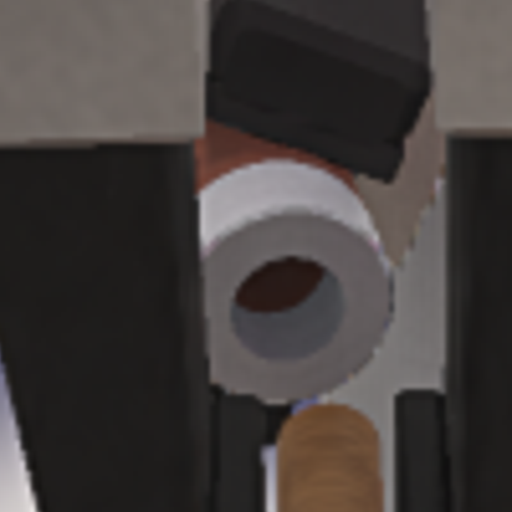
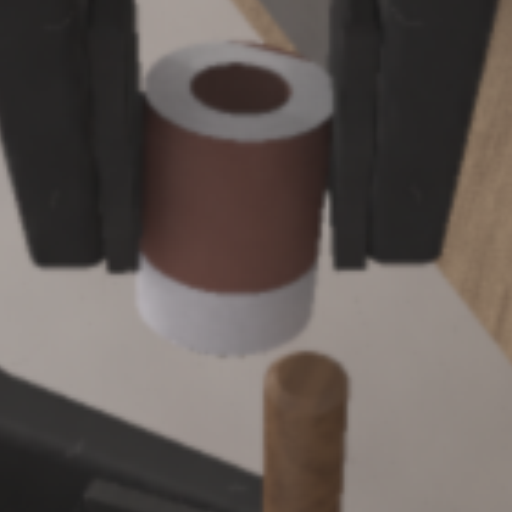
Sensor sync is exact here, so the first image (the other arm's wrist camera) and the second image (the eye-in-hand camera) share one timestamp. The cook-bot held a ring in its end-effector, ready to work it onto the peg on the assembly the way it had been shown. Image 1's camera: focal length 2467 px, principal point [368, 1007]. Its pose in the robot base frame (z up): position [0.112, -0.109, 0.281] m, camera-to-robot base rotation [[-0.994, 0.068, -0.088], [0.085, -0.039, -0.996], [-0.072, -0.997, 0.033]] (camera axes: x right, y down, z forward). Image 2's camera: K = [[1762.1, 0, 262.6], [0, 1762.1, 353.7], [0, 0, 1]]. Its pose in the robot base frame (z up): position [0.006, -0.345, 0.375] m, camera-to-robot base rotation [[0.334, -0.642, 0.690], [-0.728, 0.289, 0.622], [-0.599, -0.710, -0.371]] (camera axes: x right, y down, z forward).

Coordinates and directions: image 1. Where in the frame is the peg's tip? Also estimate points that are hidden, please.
[328, 439]
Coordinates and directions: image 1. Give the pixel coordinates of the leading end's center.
[288, 310]
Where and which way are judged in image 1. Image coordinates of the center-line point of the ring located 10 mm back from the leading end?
[260, 230]
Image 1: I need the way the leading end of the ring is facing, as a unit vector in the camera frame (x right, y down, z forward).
[0.20, 0.70, -0.68]
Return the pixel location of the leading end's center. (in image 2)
[224, 303]
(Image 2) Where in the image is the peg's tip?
[306, 374]
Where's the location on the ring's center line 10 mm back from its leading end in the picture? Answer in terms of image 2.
[232, 194]
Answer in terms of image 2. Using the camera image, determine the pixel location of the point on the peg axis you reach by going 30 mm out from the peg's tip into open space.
[316, 61]
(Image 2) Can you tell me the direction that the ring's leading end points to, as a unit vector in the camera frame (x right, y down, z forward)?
[-0.07, 0.78, 0.63]
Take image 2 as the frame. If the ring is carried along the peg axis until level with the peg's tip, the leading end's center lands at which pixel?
[225, 327]
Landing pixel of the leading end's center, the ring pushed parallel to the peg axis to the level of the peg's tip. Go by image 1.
[288, 334]
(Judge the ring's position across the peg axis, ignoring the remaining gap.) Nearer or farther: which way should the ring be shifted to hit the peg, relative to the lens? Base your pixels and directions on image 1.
Farther
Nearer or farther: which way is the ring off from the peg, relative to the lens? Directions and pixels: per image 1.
Nearer
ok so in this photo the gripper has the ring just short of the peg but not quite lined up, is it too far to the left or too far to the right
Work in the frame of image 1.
too far to the left
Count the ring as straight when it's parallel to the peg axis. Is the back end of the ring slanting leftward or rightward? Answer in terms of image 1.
It slants leftward.
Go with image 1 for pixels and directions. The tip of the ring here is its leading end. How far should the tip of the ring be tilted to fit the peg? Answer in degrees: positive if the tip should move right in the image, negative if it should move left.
-10.1°
